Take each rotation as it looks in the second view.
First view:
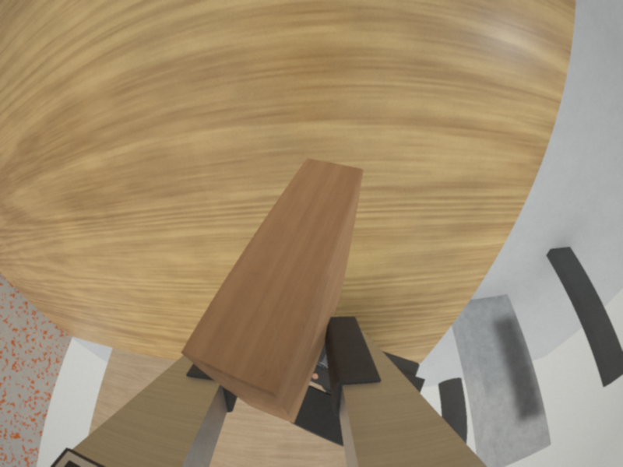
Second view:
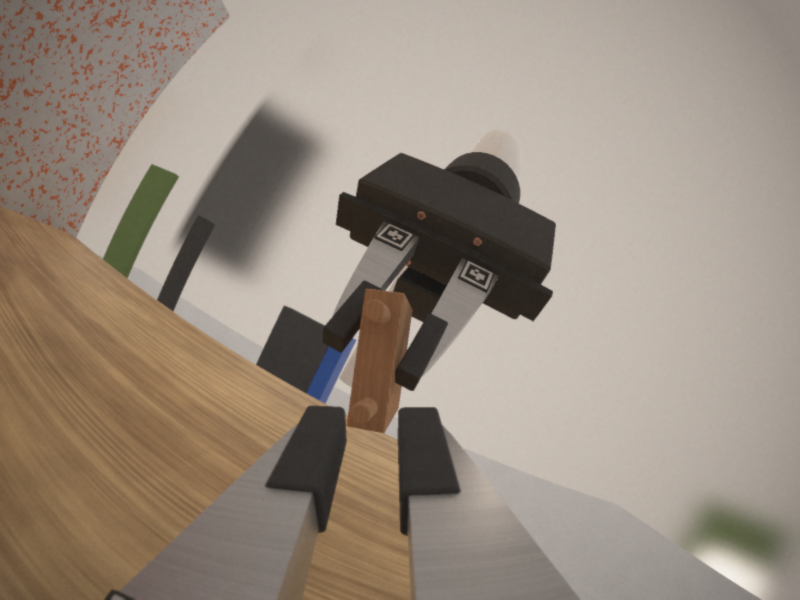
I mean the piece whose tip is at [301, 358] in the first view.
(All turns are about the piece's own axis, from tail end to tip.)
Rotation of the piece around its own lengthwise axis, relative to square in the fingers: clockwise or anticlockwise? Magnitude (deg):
20° anticlockwise
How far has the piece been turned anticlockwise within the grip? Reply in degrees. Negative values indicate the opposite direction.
20
